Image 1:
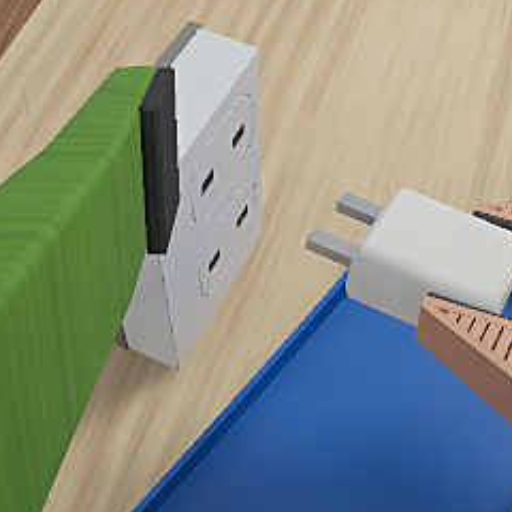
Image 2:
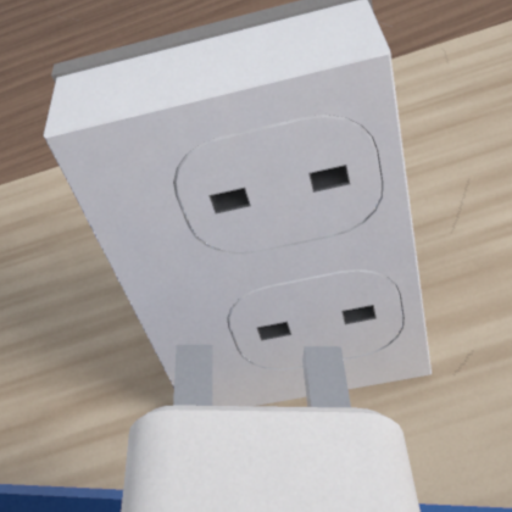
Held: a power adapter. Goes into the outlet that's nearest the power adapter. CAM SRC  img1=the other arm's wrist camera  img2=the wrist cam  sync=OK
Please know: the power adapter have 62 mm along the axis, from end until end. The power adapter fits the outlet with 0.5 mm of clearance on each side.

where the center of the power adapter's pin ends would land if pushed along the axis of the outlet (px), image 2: (241, 194)
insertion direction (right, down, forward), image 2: [-0.02, -0.63, 0.78]
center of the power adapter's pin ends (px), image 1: (324, 218)
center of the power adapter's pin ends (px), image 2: (257, 350)
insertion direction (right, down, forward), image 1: [-0.90, -0.33, 0.28]
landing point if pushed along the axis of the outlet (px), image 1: (211, 174)
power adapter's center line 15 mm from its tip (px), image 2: (262, 429)
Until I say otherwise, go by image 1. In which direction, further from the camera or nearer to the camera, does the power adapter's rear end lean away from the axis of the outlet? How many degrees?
1° nearer
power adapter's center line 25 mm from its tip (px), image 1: (396, 249)
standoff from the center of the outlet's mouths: 40.9 mm
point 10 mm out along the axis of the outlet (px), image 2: (284, 221)
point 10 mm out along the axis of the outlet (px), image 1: (249, 169)
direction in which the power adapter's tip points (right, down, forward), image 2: [0.02, -0.64, 0.77]
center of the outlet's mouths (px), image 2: (279, 189)
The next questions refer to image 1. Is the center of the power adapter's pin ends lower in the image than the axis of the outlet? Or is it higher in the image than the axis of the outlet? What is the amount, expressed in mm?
6.1 mm lower
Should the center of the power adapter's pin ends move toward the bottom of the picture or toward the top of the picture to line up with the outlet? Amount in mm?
6.1 mm up
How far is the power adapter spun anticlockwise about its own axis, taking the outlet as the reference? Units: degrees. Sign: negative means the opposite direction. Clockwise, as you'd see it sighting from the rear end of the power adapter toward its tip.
-16
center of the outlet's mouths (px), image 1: (223, 158)
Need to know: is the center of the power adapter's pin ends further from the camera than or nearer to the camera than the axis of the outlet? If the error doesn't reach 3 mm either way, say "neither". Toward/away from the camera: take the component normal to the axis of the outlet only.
nearer
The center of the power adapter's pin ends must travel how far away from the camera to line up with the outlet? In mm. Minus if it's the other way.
+5.6
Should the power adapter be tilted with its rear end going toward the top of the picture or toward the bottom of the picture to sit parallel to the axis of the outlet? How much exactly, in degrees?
2° up
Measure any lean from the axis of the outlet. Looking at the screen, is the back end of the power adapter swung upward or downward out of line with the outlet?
downward
